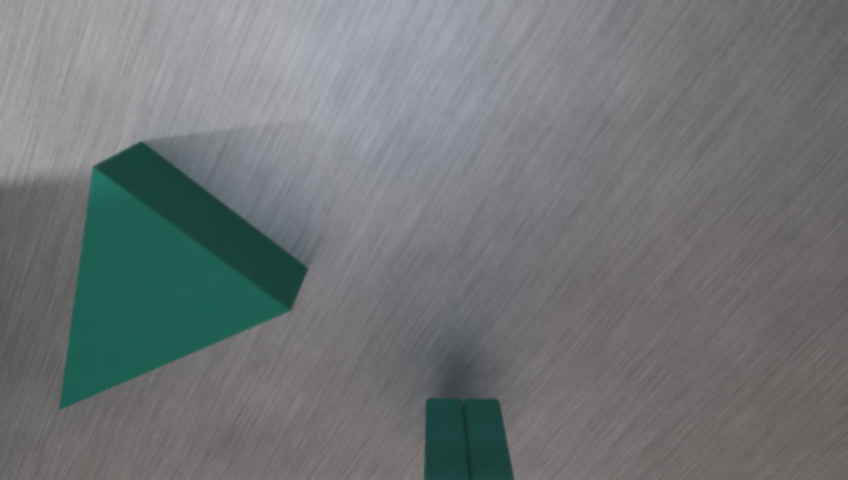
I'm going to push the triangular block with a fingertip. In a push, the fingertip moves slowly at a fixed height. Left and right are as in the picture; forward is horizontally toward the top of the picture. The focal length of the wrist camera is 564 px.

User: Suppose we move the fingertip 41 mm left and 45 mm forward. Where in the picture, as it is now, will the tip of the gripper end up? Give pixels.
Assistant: (251, 257)

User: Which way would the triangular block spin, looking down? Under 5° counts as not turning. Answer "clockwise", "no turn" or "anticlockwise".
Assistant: anticlockwise

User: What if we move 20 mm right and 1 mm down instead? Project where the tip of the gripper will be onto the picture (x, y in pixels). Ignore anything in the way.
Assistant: (550, 434)

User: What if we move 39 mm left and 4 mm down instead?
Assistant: (288, 426)

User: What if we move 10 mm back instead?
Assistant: (459, 474)
